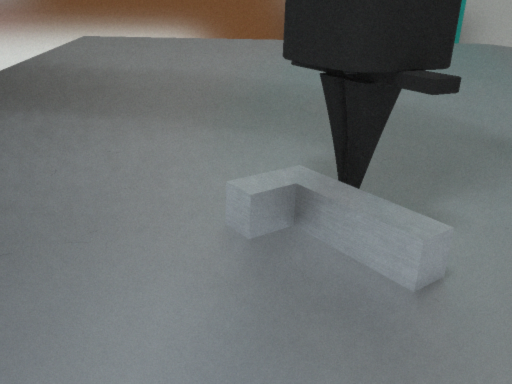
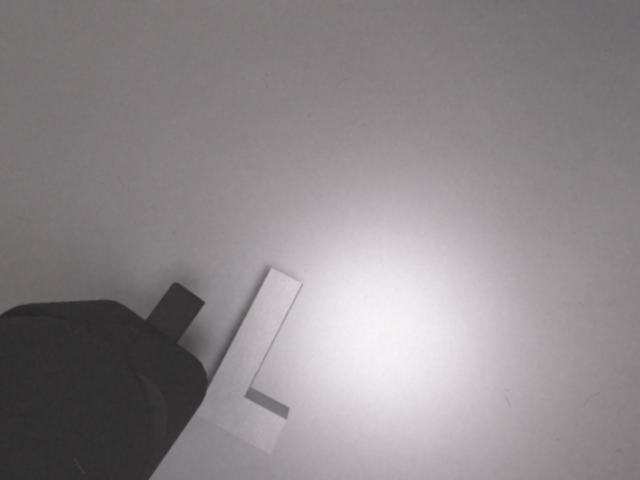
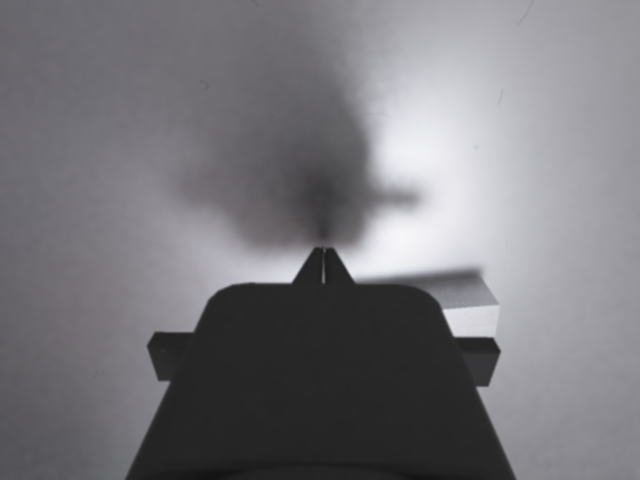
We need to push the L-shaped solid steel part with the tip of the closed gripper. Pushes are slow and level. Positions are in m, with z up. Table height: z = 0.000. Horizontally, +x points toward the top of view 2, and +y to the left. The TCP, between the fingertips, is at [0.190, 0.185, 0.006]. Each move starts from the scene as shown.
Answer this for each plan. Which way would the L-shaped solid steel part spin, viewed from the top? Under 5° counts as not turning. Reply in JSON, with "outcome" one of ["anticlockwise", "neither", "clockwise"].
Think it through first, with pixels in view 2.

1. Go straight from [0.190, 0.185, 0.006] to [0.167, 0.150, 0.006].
Center of mass: [254, 361]
Path: [171, 365] to [238, 414]
Looking along the push, its line passes 0.026 m right of the center of mass.
Pushing on the right turns it counterclockwise.
Answer: {"outcome": "anticlockwise"}

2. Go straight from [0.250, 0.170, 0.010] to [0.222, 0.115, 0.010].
Center of mass: [254, 361]
Path: [202, 247] to [309, 302]
Looking along the push, its line passes 0.038 m left of the center of mass.
Pushing on the left turns it clockwise.
Answer: {"outcome": "clockwise"}
